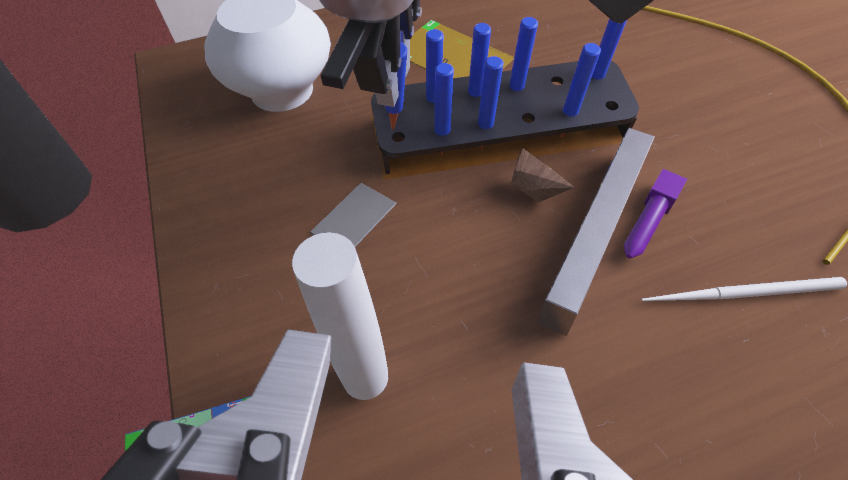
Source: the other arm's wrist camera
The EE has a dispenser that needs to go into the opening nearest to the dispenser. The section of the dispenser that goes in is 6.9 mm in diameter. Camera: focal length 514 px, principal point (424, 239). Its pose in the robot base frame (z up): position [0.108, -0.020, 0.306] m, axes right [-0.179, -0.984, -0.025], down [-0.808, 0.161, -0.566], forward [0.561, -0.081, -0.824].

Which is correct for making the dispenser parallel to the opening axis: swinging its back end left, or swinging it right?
left
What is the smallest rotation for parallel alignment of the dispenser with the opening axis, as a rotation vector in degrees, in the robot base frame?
[-3, 12, 0]
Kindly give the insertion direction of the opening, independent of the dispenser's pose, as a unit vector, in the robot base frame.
[0.09, 0.00, -1.00]
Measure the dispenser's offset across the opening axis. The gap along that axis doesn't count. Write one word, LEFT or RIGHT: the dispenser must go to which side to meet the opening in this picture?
RIGHT
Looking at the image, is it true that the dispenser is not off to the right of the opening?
Yes
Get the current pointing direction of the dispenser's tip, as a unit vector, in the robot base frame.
[0.29, 0.06, -0.95]
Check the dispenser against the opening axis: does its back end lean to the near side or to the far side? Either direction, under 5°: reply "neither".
near side
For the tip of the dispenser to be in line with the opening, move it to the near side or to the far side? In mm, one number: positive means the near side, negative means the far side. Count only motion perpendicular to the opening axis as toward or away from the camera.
+1
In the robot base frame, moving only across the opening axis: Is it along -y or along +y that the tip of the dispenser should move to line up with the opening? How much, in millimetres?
3 mm -y
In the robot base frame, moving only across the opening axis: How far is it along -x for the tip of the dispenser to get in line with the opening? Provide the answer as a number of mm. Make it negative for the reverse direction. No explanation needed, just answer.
+1
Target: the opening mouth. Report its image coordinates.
(398, 136)
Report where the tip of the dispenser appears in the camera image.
(392, 129)
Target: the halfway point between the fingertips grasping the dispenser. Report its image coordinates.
(393, 84)
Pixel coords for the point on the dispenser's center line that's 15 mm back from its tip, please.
(393, 116)
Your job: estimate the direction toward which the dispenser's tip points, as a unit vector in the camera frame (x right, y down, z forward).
[-0.09, 0.31, 0.95]
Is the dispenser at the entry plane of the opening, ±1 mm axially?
no
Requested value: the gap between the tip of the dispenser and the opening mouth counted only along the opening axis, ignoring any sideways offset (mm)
7
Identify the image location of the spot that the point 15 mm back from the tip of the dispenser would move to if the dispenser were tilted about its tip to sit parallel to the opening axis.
(391, 112)
